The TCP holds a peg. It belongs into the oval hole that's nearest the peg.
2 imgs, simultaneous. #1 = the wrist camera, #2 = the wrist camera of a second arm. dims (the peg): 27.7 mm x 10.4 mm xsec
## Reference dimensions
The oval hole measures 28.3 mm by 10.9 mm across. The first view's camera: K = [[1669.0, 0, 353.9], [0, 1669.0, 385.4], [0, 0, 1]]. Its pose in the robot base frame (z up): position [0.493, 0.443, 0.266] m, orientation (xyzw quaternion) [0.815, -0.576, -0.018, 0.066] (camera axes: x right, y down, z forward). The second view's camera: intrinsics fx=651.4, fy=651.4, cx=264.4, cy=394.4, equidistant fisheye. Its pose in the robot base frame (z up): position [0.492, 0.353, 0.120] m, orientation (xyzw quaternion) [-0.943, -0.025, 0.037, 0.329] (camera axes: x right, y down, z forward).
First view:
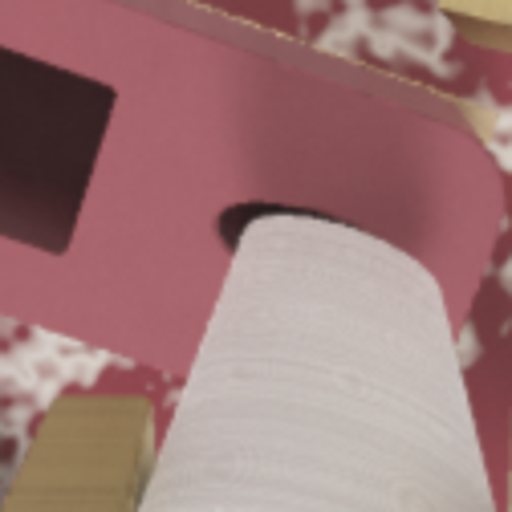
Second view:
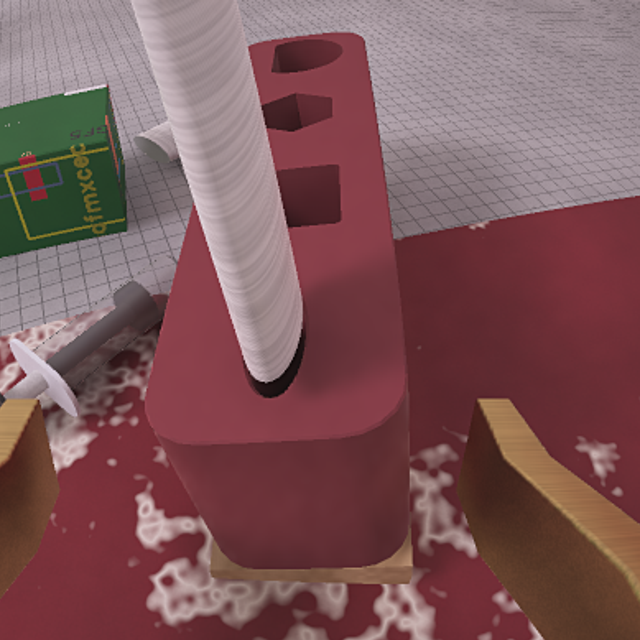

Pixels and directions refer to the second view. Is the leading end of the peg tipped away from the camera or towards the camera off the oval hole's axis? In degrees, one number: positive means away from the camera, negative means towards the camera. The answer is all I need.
0.0

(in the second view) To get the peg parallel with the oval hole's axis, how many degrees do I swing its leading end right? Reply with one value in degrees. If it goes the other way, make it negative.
-0.1

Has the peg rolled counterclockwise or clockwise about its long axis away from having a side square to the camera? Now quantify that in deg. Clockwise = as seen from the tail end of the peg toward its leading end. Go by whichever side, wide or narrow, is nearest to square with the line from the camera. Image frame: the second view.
clockwise, 13.6°

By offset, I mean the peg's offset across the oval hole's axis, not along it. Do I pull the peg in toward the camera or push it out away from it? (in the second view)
Push it out away from the camera, 4 mm.

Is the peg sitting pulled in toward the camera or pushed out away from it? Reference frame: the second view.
Pulled in toward the camera, 4 mm.

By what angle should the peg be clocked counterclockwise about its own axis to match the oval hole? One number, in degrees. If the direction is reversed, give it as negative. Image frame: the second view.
0.0
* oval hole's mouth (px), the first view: [313, 253]
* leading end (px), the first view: [342, 266]
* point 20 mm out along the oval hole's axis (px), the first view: [309, 281]
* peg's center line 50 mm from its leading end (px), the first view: [339, 354]
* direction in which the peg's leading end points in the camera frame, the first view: [0.00, -0.26, 0.97]
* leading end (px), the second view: [272, 318]
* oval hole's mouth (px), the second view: [275, 334]
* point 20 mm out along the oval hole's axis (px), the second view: [253, 249]
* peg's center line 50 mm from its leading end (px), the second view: [198, 37]
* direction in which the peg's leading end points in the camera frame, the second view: [0.19, 0.62, 0.76]
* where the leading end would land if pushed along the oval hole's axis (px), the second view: [280, 350]
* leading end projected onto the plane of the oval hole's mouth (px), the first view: [343, 255]

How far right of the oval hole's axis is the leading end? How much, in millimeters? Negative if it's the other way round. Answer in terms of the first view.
4
